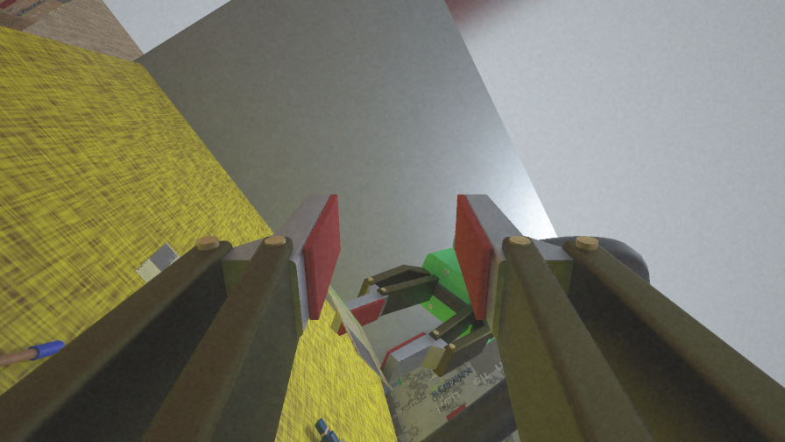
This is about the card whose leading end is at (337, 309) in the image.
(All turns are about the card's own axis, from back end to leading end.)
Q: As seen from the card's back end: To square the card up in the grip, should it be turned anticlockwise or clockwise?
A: Clockwise
